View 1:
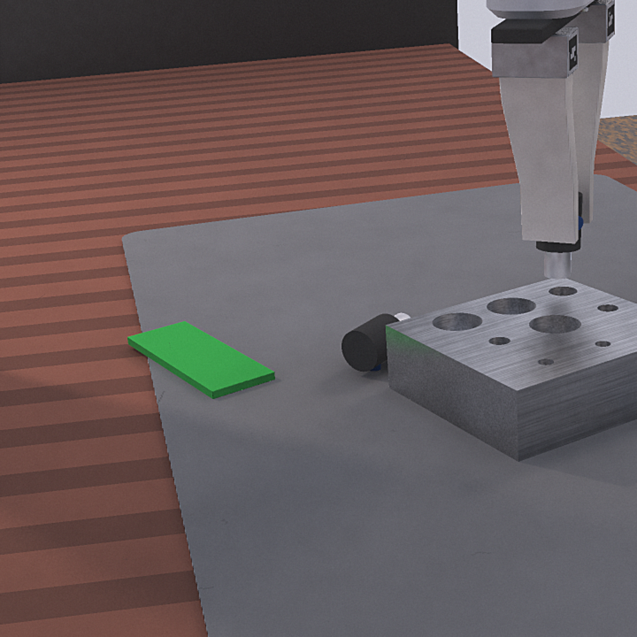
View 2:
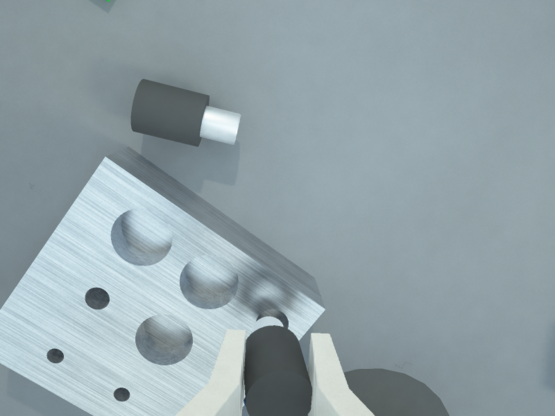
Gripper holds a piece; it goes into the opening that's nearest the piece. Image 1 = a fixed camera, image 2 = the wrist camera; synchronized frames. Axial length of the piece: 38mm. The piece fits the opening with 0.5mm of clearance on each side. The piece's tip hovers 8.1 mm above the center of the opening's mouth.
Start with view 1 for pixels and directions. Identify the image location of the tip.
(557, 275)
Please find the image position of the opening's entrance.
(563, 291)
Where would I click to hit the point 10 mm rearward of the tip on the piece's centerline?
(557, 254)
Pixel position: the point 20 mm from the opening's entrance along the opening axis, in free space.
(562, 249)
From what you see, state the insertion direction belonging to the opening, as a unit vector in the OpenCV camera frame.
[0.07, 0.94, 0.35]
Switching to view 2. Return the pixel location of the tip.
(267, 330)
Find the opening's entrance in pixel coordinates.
(272, 324)
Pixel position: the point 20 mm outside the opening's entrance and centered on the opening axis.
(274, 353)
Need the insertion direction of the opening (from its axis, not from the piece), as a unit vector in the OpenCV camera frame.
[-0.05, -0.25, 0.97]
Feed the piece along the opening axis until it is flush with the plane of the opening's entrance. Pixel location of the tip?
(267, 319)
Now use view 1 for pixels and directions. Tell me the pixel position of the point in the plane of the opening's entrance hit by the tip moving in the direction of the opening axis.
(557, 292)
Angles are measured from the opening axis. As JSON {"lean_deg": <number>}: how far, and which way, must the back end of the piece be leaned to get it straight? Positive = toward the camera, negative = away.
{"lean_deg": 3}
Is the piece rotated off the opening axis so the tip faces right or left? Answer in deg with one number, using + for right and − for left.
-2
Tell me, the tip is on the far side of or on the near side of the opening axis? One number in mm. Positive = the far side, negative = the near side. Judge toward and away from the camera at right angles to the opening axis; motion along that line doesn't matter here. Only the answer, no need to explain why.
-1.4
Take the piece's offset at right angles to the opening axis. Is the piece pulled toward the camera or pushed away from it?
pulled
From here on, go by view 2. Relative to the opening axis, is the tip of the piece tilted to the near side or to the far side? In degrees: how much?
2 degrees to the near side
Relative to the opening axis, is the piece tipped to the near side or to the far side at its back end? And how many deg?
2 degrees to the far side
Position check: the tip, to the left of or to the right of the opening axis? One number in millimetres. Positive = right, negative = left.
-1.8
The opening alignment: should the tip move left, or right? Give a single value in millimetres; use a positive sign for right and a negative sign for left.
1.8
